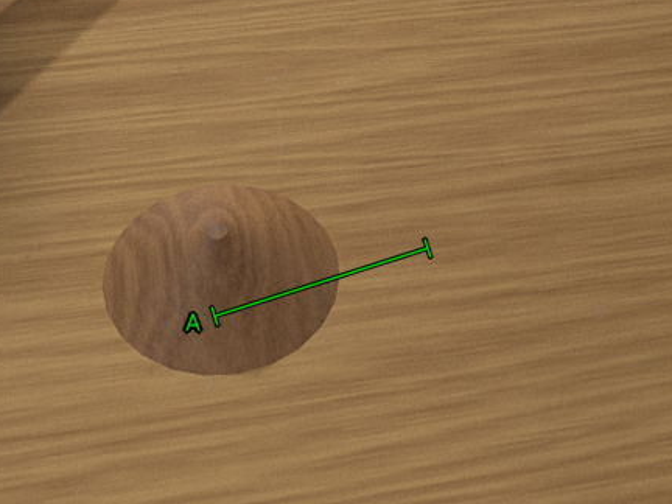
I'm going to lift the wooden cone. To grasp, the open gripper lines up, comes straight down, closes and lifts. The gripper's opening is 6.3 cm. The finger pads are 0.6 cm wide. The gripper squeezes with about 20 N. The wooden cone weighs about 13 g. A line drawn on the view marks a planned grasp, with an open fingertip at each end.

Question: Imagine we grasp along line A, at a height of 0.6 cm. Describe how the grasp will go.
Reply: A finger hits the wooden cone on the way in.
